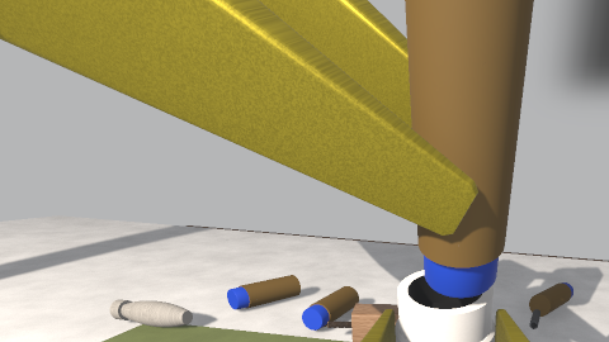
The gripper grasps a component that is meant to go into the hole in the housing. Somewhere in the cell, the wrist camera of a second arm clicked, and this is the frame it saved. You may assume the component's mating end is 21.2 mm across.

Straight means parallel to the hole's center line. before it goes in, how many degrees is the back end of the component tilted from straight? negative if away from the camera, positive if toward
+10.1°

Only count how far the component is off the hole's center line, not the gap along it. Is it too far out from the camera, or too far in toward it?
Too far in toward the camera, 3.3 mm.

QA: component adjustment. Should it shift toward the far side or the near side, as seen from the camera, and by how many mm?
Far side, 3.3 mm

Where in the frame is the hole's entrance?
(445, 289)

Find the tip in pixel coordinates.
(460, 275)

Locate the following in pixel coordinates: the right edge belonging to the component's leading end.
(494, 276)

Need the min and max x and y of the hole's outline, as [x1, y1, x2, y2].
[407, 272, 482, 308]

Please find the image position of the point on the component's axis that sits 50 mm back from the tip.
(466, 86)

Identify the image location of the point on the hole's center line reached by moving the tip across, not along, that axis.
(445, 270)

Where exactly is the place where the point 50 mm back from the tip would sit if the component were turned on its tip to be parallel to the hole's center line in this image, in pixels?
(464, 78)

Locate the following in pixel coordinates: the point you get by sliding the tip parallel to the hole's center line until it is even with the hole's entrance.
(459, 294)
